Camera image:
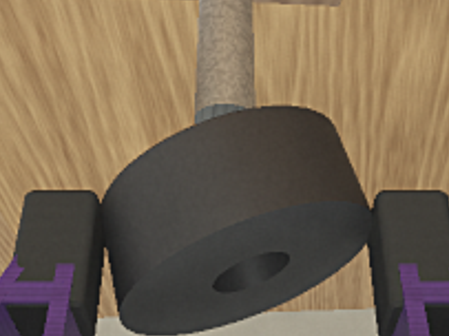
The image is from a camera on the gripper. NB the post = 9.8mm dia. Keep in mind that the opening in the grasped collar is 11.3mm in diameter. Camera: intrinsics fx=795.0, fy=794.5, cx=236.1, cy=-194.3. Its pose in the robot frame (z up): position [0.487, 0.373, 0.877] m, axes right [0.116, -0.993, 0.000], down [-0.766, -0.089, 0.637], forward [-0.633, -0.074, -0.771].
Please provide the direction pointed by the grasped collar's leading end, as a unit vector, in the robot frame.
[-0.01, 0.31, -0.95]

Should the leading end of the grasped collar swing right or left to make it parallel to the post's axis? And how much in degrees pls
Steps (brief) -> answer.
Leading end at (222, 175)
10 mm back along its center line: (242, 243)
If it were straight, that would be at (221, 246)
The difference has a component of 21.7 px right
At about 7.08 px/mm, that's 21.7 / 7.08 = 3.1 mm
Its rear end leans asin(3.1 / 10) = 18° that way, so its leading end points left
Answer: 18 degrees right

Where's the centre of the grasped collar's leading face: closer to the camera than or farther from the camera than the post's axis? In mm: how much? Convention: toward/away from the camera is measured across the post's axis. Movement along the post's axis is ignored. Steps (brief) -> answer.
Leading end at (222, 175), post at (224, 119)
Gap along the axis ≈ 8.7 mm
Pushed straight on, it lands at (223, 121)
Its miss has a component of 1.7 px farther from the camera
Scale that way ≈ 3.26 px/mm
Offset = 1.7 / 3.26 = 0.5 mm
Answer: 0.5 mm farther

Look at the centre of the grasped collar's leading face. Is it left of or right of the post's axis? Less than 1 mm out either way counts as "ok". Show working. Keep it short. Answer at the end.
Leading end at (222, 175), post at (224, 119)
Gap along the axis ≈ 8.7 mm
Pushed straight on, it lands at (223, 121)
Its miss has a component of 1.8 px left
Scale that way ≈ 6.3 px/mm
Offset = 1.8 / 6.3 = 0.3 mm
Answer: ok

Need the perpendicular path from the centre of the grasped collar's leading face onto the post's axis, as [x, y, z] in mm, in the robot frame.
[0.5, -0.2, 0.0]

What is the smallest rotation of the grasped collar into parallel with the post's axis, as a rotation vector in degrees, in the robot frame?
[-18, -1, 0]

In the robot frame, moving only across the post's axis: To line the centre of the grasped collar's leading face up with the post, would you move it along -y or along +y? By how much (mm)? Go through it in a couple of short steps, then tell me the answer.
Move right ≈ 0.3 mm, along [0.10, -1.00, 0.00]
Move farther from the camera ≈ -0.5 mm, along [-1.00, -0.10, 0.00]
y: 0.3 × -1.0 + -0.5 × -0.1 = -0.2 mm
Answer: 0.2 mm -y
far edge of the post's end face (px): (224, 135)
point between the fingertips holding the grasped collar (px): (236, 211)
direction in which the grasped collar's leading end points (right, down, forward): [-0.31, -0.62, 0.72]
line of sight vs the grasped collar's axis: 67 degrees
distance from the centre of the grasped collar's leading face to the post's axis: 0.6 mm
